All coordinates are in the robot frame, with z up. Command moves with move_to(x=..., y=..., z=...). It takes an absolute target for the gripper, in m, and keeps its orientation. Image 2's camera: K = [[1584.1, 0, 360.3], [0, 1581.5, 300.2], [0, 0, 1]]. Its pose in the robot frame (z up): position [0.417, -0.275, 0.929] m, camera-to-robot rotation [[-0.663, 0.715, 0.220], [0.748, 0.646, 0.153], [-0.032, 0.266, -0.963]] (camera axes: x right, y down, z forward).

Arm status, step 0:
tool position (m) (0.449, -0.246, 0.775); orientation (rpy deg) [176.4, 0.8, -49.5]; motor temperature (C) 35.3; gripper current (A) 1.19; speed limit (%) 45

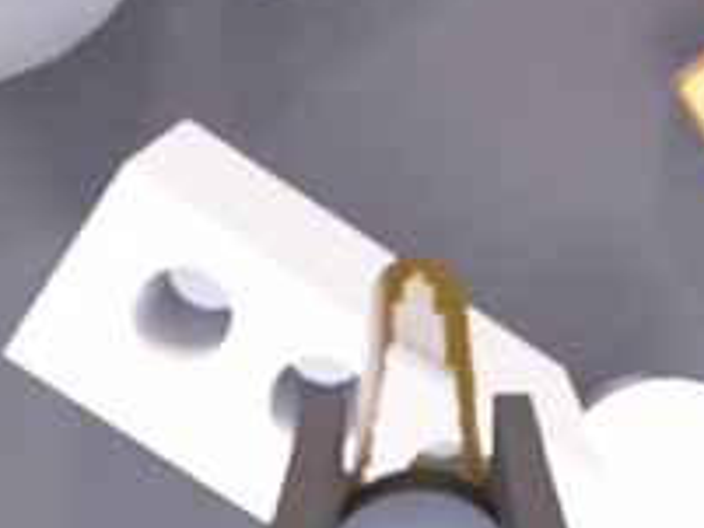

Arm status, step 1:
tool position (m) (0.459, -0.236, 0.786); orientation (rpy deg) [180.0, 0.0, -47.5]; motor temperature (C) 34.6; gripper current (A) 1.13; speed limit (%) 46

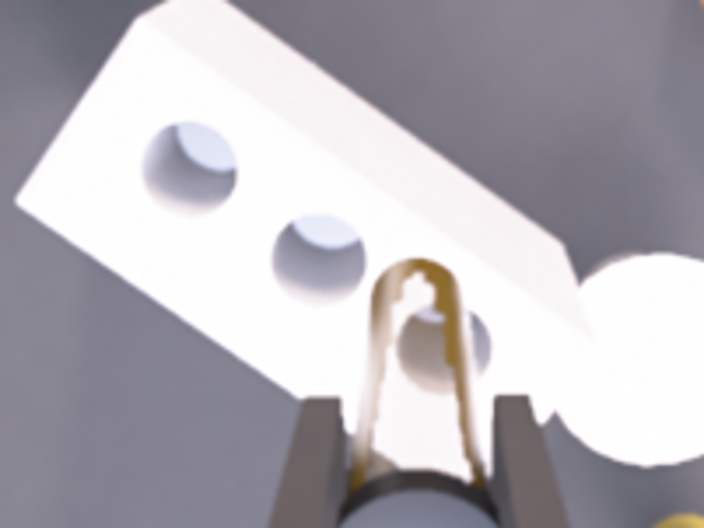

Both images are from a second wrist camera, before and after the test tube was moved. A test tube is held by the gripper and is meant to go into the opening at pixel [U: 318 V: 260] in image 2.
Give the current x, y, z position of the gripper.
(0.459, -0.236, 0.786)
